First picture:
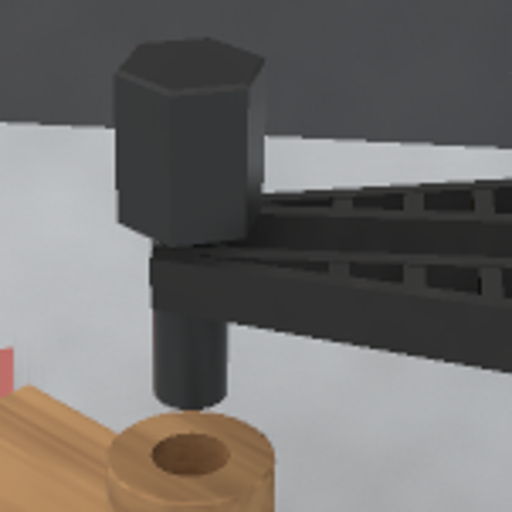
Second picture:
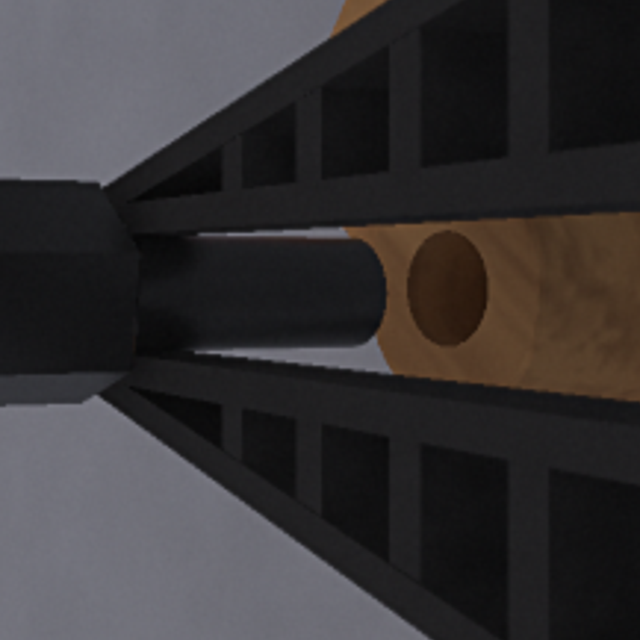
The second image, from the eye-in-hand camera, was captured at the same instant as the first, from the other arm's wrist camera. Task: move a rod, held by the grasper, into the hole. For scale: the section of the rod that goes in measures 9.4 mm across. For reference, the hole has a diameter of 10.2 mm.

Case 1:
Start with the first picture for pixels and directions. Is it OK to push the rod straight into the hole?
Yes. It's lined up and straight, so slide it straight in.
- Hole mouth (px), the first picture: [190, 454]
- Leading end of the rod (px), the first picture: [190, 390]
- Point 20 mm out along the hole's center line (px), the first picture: [189, 319]
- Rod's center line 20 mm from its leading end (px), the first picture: [190, 247]
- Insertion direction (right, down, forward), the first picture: [-0.01, 0.82, 0.58]
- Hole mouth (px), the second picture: [445, 288]
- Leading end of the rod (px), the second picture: [350, 292]
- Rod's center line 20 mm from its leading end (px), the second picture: [139, 293]
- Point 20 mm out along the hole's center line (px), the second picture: [245, 289]
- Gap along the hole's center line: 9.9 mm
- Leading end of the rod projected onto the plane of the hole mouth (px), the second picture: [446, 291]
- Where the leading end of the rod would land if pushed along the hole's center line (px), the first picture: [191, 455]
